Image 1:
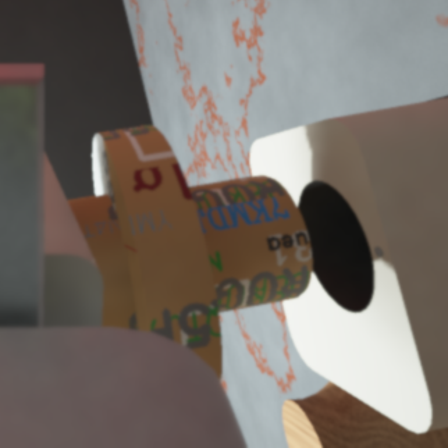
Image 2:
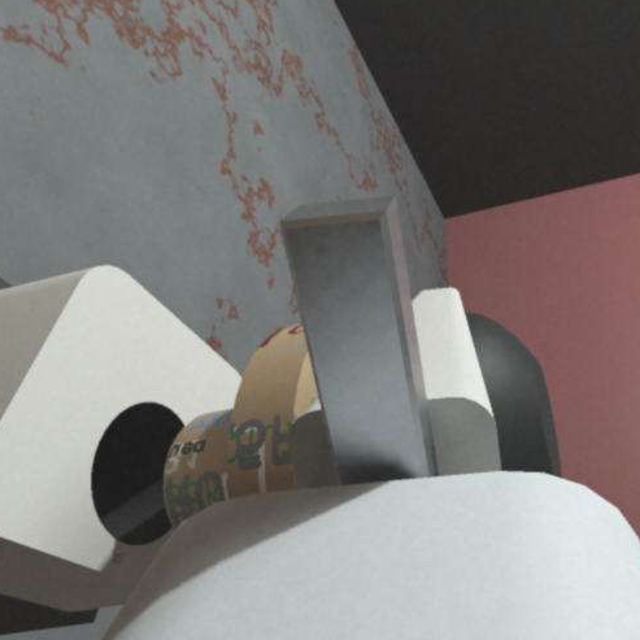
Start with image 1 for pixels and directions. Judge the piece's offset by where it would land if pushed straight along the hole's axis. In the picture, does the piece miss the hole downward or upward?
It misses upward in the picture.

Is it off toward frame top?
Yes

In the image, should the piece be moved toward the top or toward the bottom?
Bottom

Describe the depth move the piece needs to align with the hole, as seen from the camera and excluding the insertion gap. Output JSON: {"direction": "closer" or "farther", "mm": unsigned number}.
{"direction": "farther", "mm": 2.4}

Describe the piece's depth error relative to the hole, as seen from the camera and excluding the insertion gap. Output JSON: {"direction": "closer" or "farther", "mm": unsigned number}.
{"direction": "closer", "mm": 2.4}
